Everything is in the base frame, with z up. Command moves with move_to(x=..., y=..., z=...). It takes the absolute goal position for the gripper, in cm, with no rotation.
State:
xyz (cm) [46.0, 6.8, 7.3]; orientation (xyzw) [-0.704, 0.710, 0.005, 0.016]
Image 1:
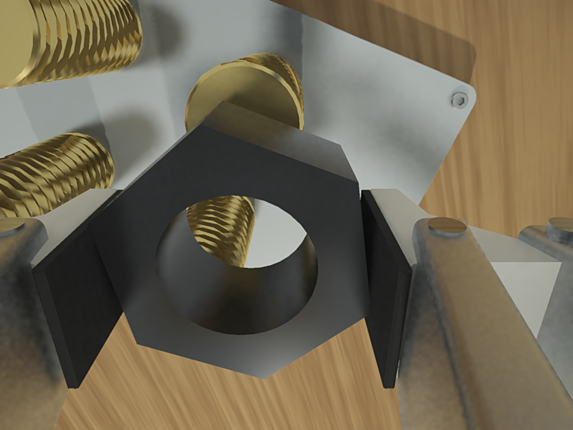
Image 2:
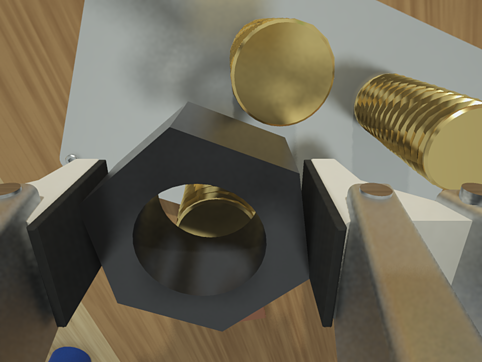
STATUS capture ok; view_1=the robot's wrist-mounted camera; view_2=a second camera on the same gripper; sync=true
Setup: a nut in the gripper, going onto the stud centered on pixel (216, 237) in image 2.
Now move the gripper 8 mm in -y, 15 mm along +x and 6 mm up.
move_to(x=47.5, y=6.0, z=7.9)
